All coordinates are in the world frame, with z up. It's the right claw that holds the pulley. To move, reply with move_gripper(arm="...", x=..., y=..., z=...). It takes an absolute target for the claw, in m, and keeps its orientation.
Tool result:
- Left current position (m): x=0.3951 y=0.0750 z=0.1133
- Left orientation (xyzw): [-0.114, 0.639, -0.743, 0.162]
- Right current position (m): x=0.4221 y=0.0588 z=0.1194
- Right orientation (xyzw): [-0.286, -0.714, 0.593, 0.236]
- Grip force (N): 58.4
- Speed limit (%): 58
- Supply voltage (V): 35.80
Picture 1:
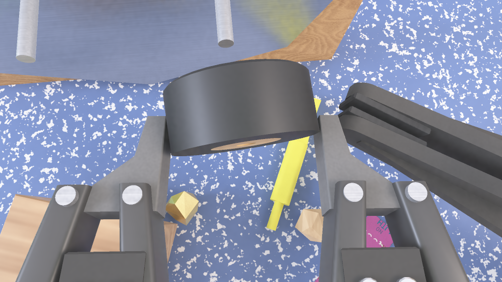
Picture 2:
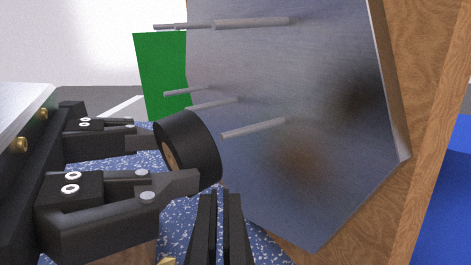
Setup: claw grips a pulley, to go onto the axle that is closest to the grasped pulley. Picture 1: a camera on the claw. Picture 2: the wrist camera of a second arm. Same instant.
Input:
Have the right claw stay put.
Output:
move_gripper(arm="right", x=0.4221, y=0.0588, z=0.1194)
